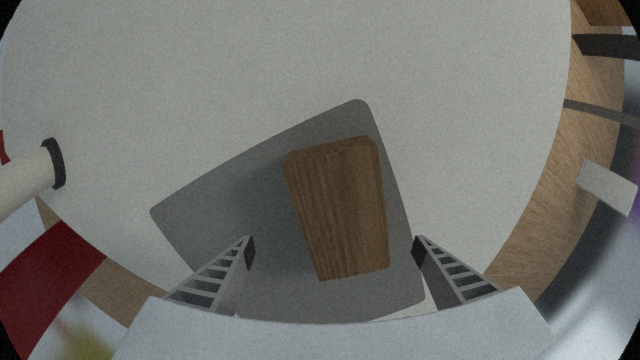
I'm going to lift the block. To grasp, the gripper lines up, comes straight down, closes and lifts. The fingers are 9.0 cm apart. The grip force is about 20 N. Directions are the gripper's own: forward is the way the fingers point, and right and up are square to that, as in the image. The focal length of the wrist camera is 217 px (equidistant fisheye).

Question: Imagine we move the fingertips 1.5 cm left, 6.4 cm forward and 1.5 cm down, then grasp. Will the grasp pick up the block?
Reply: No

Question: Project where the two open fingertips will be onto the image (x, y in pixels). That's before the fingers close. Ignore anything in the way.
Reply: (259, 210) and (365, 211)

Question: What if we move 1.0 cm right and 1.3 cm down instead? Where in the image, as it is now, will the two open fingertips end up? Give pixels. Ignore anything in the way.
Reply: (273, 262) and (421, 258)

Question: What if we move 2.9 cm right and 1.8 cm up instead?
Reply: (305, 219) and (460, 215)

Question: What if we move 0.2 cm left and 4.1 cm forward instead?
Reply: (265, 208) and (389, 209)

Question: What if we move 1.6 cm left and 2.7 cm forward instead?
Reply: (241, 218) and (375, 221)
